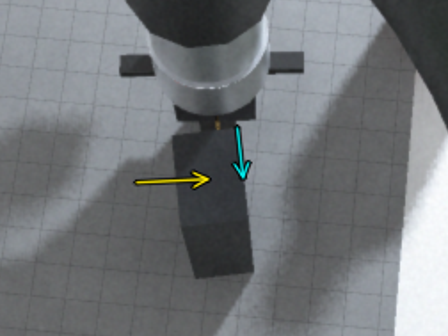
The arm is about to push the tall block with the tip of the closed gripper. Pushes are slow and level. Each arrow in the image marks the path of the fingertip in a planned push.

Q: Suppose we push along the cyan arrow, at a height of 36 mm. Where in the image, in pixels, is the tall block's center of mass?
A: [215, 208]

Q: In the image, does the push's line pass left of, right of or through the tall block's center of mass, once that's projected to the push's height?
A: Right of it

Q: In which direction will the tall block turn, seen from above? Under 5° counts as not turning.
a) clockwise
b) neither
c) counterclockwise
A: a
